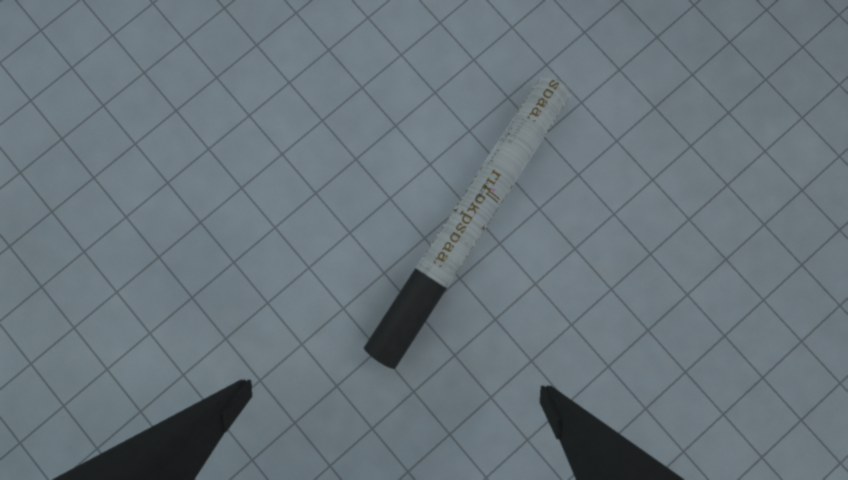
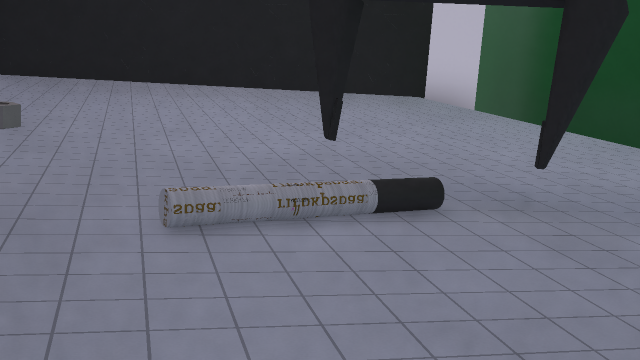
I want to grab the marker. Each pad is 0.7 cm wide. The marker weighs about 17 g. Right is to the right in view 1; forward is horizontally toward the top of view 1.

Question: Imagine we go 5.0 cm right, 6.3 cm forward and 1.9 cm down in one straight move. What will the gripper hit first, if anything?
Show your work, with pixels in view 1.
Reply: Path of the gripper's tip: [395, 390] to [515, 230]
Height above the table: 2.7 cm to 0.8 cm
Nothing is in the way.
Answer: Nothing
